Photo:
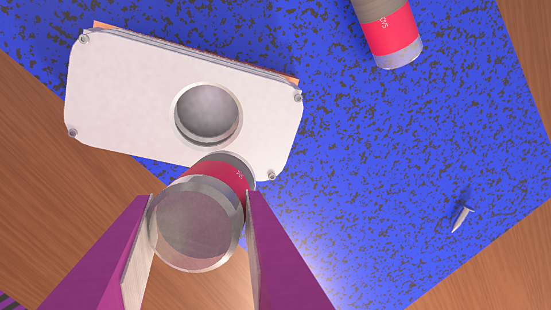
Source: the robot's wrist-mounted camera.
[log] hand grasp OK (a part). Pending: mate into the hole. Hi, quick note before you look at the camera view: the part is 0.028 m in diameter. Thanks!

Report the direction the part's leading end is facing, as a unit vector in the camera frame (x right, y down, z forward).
[0.05, -0.18, 0.98]
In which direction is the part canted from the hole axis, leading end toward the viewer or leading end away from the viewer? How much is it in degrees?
Away, 11°
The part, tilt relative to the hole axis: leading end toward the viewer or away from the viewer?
Away
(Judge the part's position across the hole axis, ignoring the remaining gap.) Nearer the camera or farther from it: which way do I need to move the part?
Nearer the camera.
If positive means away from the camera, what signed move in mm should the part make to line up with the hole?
-16.6 mm
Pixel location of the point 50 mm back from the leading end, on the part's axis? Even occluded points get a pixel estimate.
(194, 225)
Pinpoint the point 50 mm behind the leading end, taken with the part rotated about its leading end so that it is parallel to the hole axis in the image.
(227, 255)
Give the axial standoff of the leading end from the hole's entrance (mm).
38.6 mm
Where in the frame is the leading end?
(224, 181)
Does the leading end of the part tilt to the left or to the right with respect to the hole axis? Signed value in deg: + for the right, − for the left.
11
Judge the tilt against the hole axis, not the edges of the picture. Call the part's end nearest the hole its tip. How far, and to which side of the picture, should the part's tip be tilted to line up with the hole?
11° to the left
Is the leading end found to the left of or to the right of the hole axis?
Right
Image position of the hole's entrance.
(206, 118)
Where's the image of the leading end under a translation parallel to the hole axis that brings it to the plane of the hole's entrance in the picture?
(223, 148)
